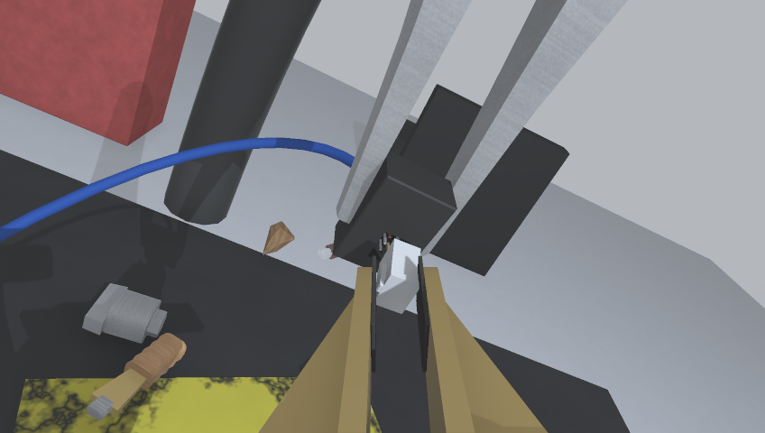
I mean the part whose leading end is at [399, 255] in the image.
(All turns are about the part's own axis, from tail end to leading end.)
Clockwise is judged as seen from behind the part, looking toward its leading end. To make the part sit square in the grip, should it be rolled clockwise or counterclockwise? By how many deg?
Counterclockwise, 23 degrees
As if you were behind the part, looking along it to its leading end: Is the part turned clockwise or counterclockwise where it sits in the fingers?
Clockwise
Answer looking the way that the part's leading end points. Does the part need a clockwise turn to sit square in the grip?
No
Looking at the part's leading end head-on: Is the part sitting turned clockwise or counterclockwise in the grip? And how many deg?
Counterclockwise, 23 degrees
